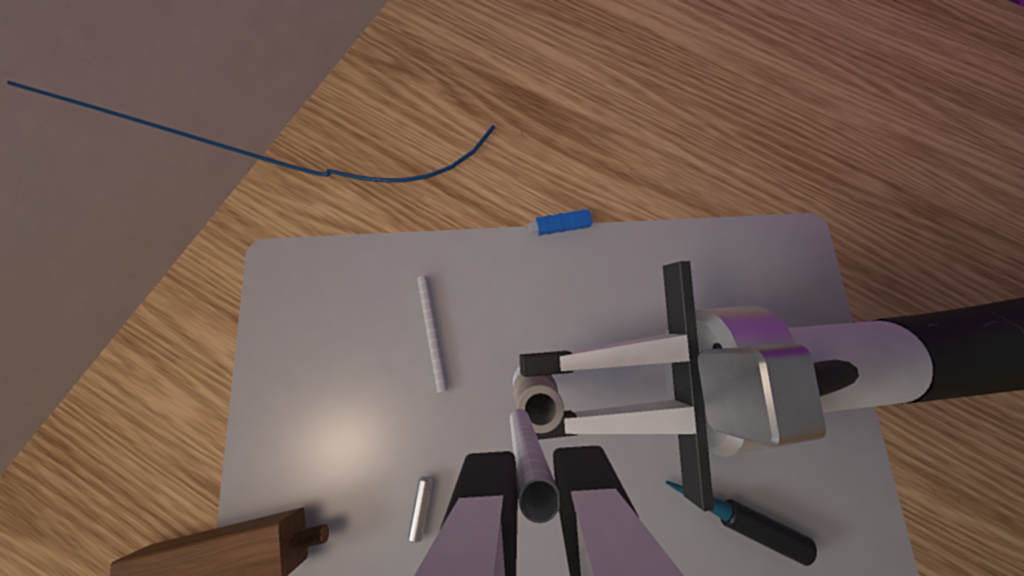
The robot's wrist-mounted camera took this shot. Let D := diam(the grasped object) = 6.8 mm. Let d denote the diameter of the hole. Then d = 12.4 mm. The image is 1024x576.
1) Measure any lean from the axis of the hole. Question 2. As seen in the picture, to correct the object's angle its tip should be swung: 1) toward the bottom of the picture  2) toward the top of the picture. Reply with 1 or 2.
2
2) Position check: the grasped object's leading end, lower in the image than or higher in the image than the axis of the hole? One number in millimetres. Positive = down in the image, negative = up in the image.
0.7
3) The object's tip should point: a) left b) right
b
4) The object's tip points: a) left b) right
a
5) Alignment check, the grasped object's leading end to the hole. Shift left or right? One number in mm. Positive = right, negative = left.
8.4
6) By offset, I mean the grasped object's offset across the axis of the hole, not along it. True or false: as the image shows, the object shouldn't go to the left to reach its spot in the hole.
True
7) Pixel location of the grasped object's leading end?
(519, 418)
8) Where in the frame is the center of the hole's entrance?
(540, 409)
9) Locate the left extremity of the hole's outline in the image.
(524, 409)
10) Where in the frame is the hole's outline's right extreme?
(556, 409)
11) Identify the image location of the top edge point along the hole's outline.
(540, 393)
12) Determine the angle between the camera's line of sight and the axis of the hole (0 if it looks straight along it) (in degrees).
13.2
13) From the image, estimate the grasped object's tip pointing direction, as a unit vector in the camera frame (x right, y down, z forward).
[-0.02, 0.16, 0.99]
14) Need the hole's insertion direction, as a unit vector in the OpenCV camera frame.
[0.01, 0.08, 1.00]
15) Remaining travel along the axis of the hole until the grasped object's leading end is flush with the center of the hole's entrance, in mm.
Can't tell exactly from nearly end-on: roughly 0 to 17 mm. A side view would help.
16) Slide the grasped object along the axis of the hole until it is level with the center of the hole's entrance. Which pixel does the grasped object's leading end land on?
(519, 411)
